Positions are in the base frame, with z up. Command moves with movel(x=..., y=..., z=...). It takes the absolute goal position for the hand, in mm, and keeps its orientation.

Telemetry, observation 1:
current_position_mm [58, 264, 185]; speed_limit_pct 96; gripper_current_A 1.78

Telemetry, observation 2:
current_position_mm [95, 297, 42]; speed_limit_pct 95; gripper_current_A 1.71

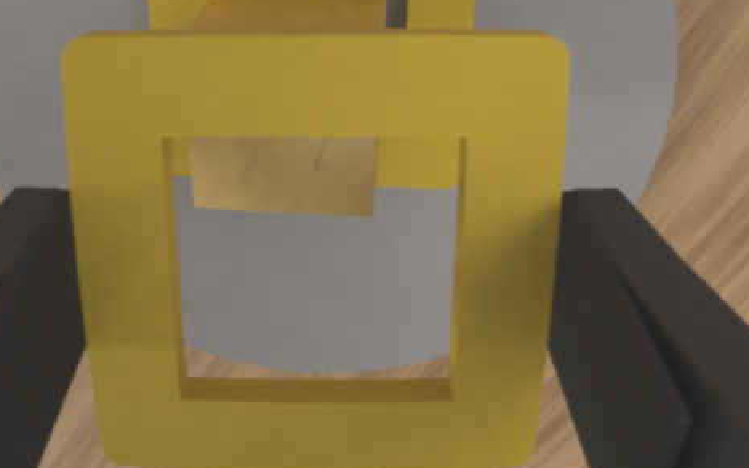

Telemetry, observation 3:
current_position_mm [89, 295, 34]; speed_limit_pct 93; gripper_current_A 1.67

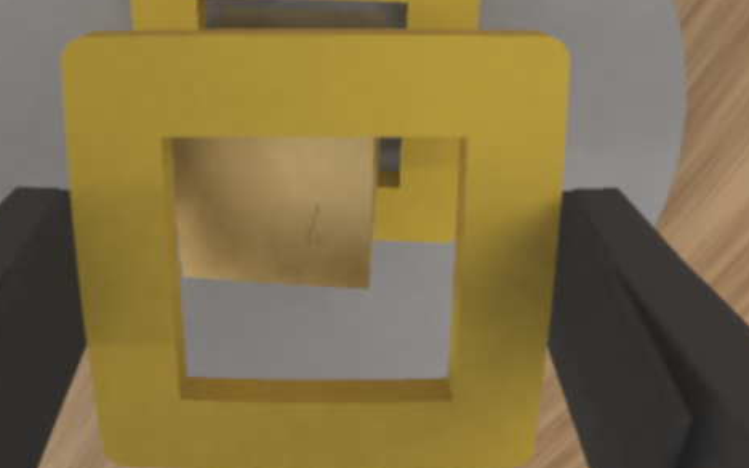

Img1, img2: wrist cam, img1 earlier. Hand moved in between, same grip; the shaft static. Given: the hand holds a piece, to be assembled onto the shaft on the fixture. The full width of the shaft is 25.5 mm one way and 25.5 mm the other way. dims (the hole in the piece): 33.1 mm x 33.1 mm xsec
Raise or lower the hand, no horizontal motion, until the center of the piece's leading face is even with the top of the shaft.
movel(x=89, y=295, z=25)
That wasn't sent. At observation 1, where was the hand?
[58, 264, 185]
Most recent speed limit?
93%
